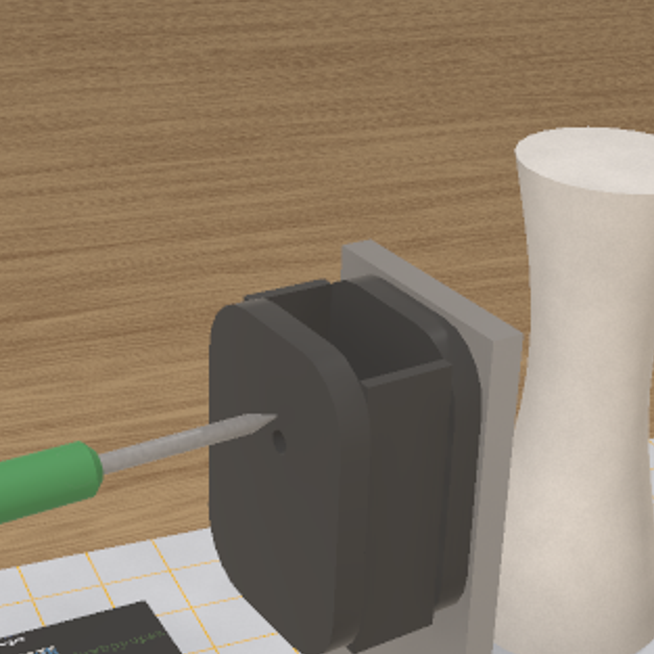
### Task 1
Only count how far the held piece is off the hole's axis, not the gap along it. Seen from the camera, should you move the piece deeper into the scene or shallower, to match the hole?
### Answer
Deeper
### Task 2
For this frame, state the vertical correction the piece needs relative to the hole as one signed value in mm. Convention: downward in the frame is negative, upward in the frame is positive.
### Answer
-5.0 mm
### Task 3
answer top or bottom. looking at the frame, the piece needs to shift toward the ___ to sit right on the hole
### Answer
bottom
